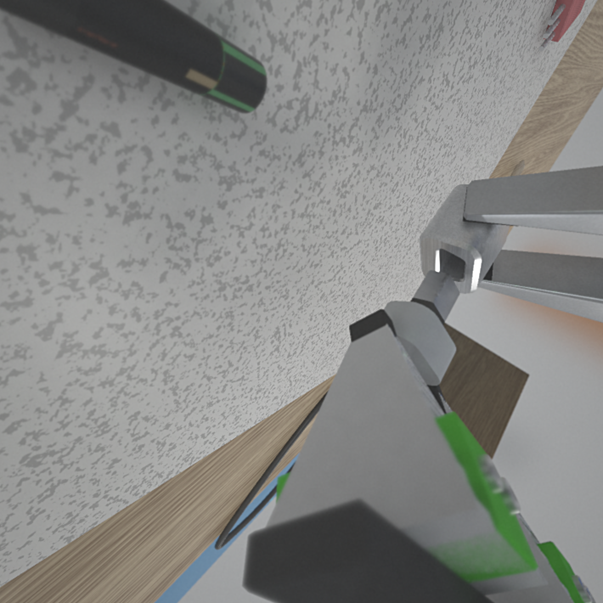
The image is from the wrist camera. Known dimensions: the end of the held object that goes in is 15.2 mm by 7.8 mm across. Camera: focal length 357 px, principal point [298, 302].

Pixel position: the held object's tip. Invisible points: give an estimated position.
[445, 283]

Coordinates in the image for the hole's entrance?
[450, 267]

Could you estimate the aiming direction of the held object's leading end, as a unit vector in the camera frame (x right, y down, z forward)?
[0.56, -0.74, 0.37]

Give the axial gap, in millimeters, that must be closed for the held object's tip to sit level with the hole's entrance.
4.5 mm

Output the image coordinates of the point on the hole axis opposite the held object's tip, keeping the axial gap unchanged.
[444, 276]

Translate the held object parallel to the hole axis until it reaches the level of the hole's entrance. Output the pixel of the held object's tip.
[451, 274]

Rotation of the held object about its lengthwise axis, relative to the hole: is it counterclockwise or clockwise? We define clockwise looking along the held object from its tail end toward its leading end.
Counterclockwise

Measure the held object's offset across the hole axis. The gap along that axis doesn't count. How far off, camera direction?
4.2 mm too far from the camera.

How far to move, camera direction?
4.2 mm toward the camera.

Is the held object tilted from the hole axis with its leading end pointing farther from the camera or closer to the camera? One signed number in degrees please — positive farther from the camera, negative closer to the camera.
+7

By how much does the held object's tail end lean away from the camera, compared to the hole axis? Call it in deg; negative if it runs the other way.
-7

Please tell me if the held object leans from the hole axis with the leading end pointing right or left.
Left

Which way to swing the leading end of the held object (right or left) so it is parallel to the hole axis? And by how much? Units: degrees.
3° right
